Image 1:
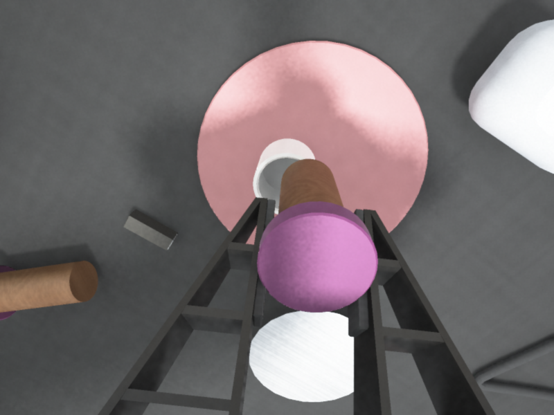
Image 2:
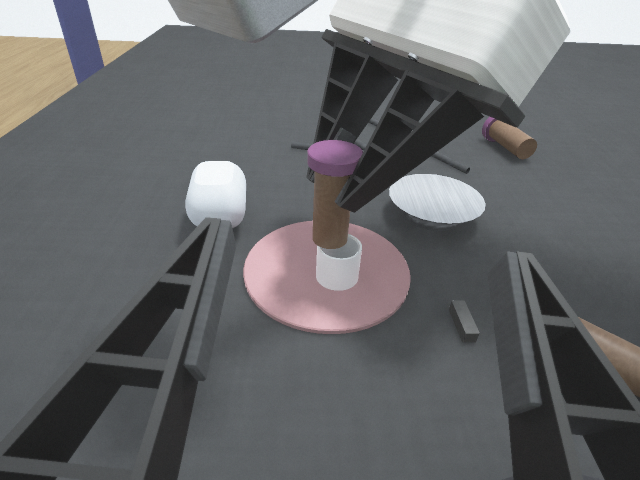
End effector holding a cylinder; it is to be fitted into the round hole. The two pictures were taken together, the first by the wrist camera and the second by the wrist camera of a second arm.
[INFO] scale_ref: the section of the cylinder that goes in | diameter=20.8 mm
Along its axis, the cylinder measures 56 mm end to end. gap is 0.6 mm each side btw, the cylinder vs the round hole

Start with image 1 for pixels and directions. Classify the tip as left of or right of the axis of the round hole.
right
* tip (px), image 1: (307, 184)
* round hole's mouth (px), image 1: (286, 185)
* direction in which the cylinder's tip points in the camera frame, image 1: [0.04, -0.42, 0.91]
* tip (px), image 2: (329, 238)
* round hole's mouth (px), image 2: (339, 245)
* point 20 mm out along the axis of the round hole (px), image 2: (342, 216)
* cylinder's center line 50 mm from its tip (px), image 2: (334, 161)
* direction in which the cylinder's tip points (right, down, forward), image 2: [-0.04, 0.80, 0.60]
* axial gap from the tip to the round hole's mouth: 0.2 mm
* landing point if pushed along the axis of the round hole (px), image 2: (329, 238)
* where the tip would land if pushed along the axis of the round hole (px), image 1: (307, 184)
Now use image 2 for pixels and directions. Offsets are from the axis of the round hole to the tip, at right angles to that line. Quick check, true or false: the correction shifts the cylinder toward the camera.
True
